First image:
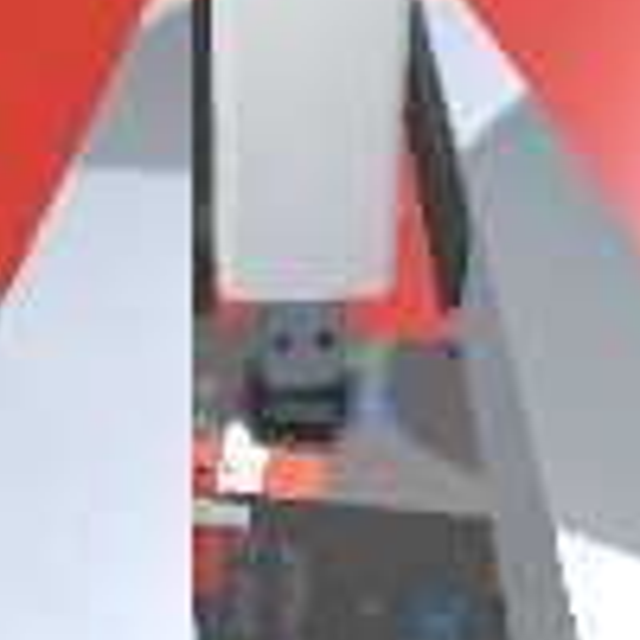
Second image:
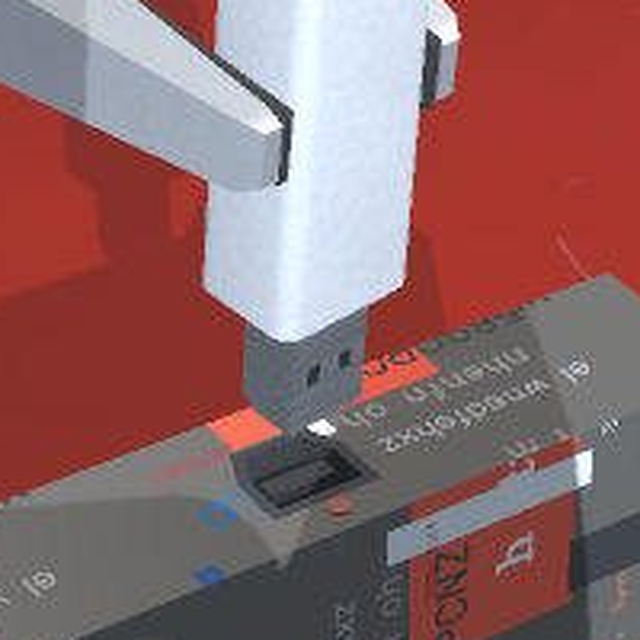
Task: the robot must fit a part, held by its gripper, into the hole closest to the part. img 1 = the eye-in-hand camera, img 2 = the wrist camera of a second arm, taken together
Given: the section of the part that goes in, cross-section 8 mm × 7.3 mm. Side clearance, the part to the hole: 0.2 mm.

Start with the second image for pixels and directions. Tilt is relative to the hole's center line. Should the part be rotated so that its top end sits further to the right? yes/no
no
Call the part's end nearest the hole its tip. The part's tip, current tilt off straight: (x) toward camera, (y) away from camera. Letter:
y
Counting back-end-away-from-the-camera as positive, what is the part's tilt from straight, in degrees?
-4 degrees
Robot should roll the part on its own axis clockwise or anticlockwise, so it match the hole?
clockwise
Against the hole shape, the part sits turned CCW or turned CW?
CCW
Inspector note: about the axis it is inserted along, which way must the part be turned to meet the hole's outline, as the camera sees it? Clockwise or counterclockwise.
clockwise
